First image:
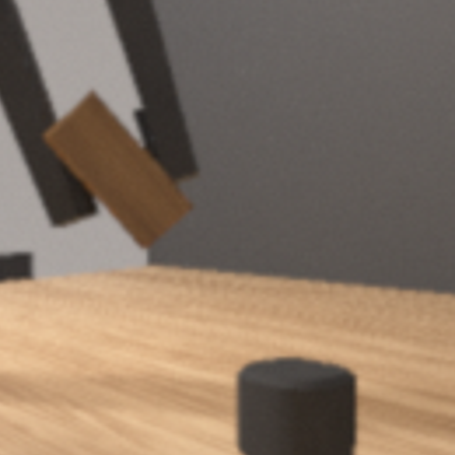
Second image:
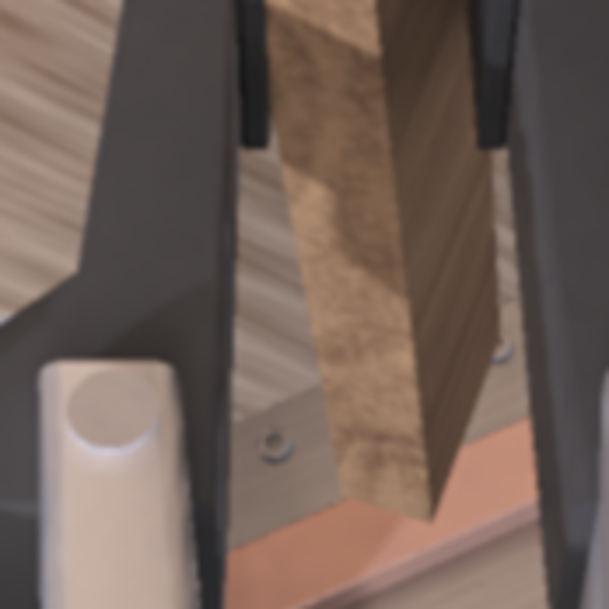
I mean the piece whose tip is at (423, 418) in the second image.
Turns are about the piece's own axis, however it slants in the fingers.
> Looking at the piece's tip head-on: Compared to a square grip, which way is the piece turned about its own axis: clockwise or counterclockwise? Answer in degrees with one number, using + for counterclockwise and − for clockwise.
+21.3

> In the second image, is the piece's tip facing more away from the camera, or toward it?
away
